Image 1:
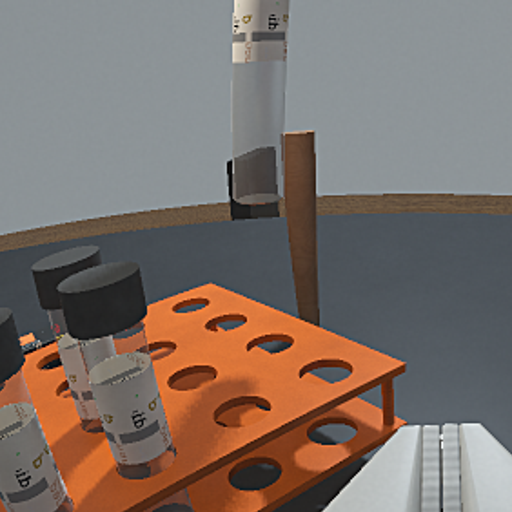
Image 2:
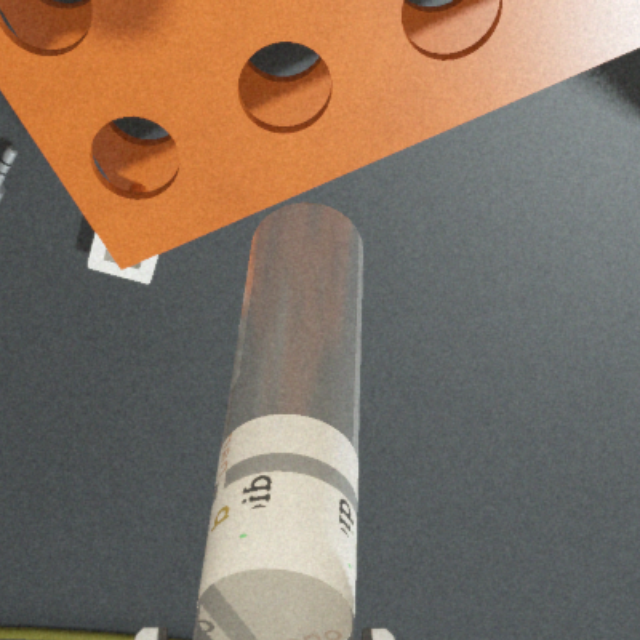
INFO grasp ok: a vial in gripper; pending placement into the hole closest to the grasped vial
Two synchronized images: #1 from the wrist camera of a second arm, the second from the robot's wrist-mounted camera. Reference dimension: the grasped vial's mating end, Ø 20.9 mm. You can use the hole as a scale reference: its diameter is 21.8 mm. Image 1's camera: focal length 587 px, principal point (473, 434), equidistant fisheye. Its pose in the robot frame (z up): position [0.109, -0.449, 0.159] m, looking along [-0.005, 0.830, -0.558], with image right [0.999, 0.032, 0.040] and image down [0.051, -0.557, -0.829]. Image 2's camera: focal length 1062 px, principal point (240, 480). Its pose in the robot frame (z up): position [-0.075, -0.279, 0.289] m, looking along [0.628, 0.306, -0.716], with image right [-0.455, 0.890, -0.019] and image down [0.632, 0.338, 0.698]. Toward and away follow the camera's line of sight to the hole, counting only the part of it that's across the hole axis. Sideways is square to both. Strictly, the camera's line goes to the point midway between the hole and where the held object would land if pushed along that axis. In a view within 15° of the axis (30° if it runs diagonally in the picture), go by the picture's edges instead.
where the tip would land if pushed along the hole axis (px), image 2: (299, 98)
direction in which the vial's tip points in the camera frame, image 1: [-0.11, 0.80, 0.60]
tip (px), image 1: (259, 199)
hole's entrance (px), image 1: (270, 343)
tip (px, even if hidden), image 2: (307, 248)
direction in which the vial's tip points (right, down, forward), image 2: [0.09, -0.72, 0.68]
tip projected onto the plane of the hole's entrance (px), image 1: (273, 340)
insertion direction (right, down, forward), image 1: [-0.04, 0.83, 0.56]
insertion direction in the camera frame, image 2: [0.02, -0.70, 0.72]
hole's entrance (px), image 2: (284, 89)
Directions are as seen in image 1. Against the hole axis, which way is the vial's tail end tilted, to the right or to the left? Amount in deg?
3 deg right
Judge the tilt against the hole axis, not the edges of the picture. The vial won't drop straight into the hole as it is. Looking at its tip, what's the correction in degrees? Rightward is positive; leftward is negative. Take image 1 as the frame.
+3°
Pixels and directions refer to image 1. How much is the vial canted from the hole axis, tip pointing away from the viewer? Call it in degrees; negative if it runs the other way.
4
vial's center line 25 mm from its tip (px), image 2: (299, 332)
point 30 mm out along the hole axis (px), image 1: (262, 280)
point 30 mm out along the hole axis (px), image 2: (286, 151)
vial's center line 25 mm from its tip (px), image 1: (258, 139)
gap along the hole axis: 0.0642 m
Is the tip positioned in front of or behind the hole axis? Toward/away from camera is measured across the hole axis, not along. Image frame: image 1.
behind
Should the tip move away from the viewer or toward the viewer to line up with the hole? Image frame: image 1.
toward
